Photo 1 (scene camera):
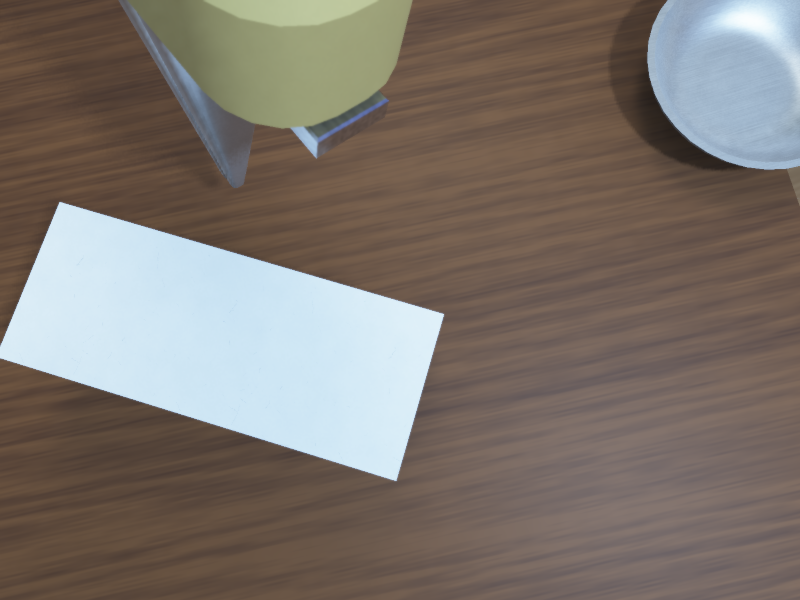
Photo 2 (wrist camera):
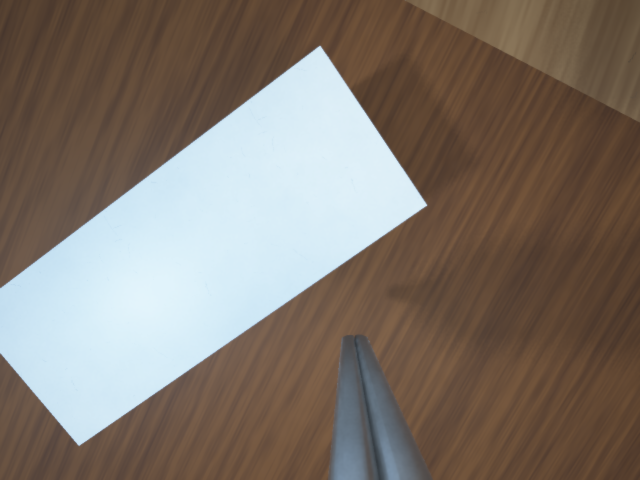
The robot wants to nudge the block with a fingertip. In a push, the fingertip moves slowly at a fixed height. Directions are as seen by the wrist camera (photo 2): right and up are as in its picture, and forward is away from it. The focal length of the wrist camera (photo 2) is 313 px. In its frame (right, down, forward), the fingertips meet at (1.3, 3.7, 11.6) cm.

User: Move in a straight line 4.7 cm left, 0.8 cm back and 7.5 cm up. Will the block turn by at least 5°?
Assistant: Yes.

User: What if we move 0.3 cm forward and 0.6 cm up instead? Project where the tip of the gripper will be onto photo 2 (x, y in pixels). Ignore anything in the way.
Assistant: (353, 321)

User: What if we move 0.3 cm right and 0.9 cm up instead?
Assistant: (363, 314)

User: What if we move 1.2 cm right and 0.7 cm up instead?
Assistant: (386, 319)

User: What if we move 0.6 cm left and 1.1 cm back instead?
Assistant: (338, 349)
